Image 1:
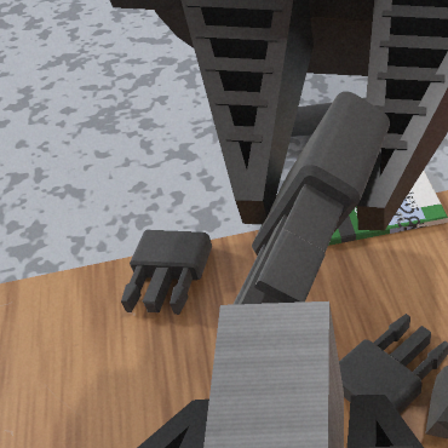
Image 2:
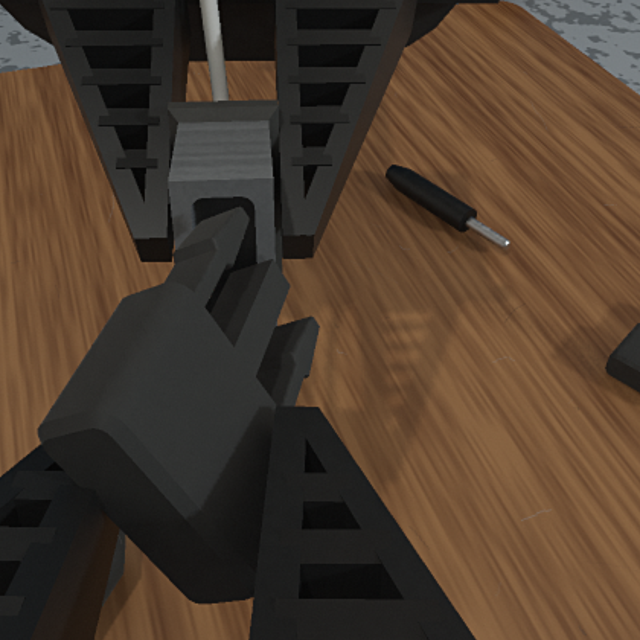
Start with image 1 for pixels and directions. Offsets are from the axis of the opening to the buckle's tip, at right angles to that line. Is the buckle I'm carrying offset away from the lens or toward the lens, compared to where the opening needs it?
It's offset toward the lens.
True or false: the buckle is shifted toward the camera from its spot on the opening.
True
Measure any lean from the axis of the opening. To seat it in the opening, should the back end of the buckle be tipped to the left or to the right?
left
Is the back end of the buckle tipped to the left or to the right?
right
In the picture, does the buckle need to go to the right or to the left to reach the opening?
It needs to go to the right.
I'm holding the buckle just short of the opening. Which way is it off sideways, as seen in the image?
Left.
